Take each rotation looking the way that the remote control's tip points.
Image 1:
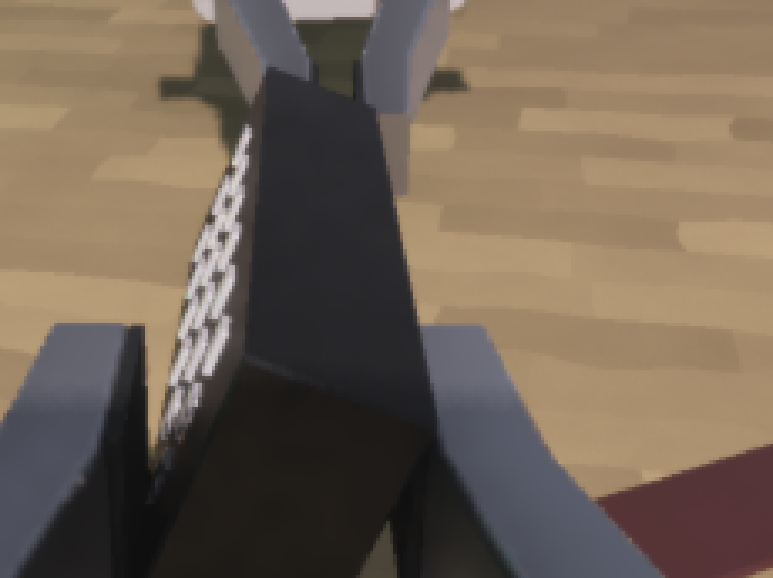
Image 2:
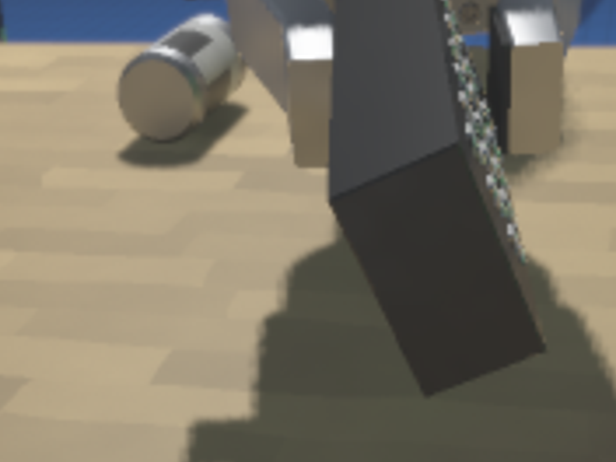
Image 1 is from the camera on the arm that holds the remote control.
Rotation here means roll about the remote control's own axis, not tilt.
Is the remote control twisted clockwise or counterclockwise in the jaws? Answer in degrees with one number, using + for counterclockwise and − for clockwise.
-22
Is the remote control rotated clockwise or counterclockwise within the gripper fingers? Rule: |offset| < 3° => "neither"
Clockwise
